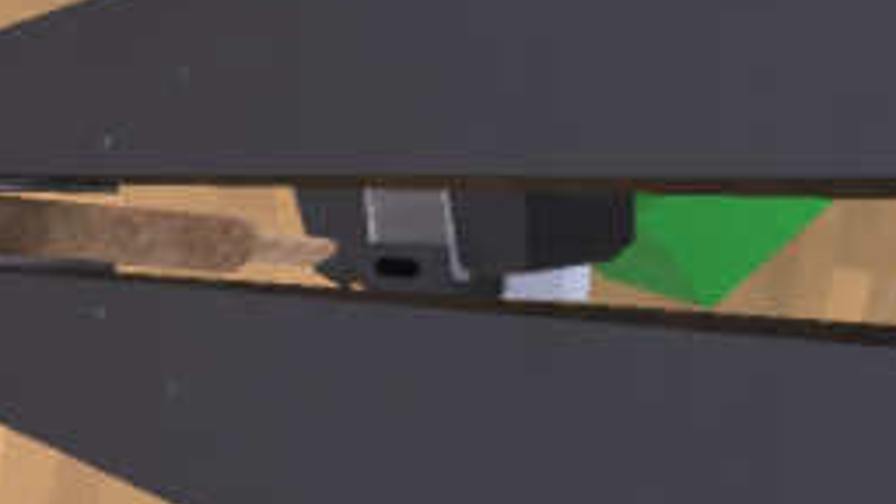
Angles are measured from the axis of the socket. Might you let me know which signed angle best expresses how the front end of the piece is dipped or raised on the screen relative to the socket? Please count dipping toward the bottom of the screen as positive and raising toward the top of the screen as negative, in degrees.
+2°
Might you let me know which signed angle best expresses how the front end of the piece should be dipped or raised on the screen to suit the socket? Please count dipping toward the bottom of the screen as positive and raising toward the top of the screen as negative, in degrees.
-2°
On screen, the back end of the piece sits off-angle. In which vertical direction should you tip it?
Down
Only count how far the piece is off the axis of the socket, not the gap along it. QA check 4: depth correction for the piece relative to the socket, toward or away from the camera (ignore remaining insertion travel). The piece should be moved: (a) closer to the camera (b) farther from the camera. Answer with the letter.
a
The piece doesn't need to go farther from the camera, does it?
No, it doesn't.
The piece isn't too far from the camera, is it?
Yes, it is.
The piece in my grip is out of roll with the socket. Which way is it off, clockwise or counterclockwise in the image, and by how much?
Counterclockwise, by 20°.
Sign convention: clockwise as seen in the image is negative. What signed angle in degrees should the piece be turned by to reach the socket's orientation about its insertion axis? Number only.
-20
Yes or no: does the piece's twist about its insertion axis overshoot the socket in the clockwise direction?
No
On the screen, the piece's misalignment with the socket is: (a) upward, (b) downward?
(a) upward
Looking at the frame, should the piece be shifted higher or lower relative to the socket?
Lower
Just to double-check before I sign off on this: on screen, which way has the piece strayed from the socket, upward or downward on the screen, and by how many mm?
Upward, 1.0 mm
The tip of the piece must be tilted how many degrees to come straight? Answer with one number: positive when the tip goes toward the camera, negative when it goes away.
-15°
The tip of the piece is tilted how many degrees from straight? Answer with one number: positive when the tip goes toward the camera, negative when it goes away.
+15°
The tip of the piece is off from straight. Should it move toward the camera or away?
away
